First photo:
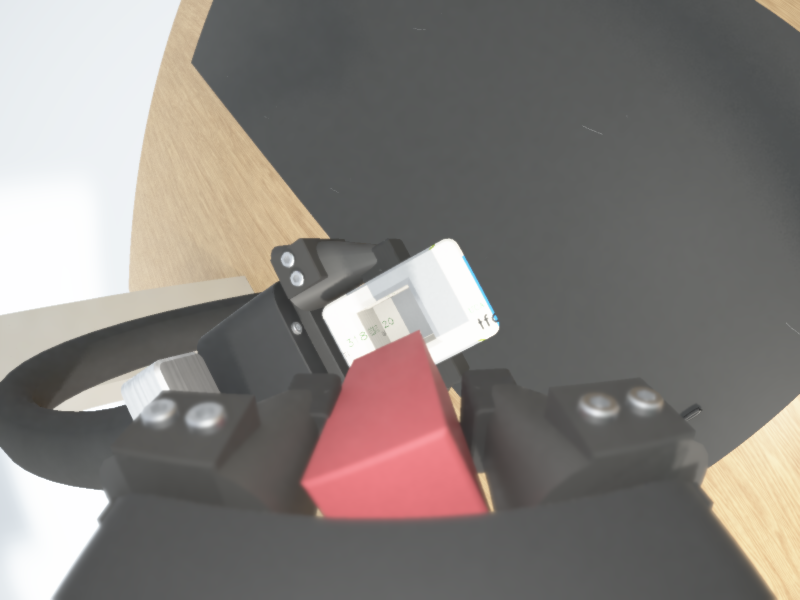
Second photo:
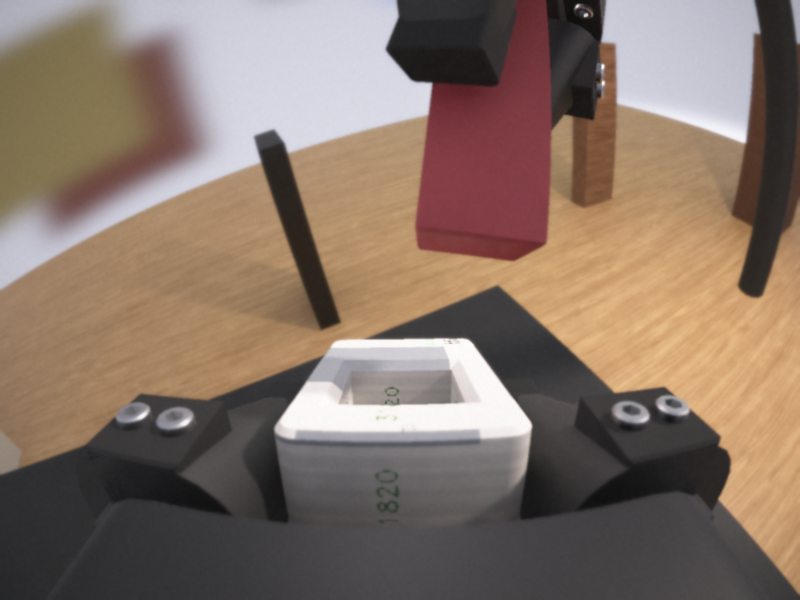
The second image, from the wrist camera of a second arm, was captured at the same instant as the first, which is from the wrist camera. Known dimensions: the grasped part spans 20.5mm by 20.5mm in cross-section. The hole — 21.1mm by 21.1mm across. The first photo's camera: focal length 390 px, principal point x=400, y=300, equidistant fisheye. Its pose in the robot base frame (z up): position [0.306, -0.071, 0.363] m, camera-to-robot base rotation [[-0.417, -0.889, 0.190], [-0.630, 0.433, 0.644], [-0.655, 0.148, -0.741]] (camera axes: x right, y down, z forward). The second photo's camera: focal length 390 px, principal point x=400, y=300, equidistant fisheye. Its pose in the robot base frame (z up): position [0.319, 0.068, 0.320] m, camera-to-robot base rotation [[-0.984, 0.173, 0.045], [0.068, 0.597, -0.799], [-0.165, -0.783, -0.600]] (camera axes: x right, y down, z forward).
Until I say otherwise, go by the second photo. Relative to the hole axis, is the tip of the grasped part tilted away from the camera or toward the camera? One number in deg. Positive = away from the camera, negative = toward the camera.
-9

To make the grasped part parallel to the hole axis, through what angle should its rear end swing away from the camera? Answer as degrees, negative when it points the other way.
-9

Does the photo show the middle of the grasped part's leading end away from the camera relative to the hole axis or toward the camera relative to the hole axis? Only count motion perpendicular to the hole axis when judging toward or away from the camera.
Away

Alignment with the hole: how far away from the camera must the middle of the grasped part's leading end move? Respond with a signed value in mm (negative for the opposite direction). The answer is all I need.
-1.7

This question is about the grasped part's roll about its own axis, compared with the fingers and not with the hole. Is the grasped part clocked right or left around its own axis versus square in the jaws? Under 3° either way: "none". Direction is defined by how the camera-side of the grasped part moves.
Right

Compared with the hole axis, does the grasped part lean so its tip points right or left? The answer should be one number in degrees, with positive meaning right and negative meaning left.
-7

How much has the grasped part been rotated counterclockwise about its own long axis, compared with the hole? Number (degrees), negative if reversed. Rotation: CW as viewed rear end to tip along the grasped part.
-4
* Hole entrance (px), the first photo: x=394, y=326
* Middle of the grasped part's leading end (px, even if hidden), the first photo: x=401, y=375
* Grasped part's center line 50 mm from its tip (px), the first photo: x=403, y=465
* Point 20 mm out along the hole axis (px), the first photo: x=381, y=334
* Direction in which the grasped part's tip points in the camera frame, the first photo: [0.00, -0.11, 0.99]
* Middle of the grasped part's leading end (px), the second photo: x=473, y=248
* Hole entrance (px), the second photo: x=401, y=378
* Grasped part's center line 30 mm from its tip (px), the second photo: x=485, y=100
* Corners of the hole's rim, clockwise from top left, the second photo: x=350, y=362, x=451, y=361, x=468, y=398, x=334, y=400
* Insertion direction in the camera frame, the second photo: [0.01, 0.99, 0.13]
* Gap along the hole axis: 23.4 mm
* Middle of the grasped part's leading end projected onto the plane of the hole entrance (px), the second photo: x=471, y=376
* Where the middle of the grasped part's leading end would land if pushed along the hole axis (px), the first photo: x=413, y=358

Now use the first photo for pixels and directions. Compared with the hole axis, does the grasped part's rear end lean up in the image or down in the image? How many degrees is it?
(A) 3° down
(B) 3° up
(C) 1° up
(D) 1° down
A

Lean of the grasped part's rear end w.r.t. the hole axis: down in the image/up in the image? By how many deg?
Down, 3°
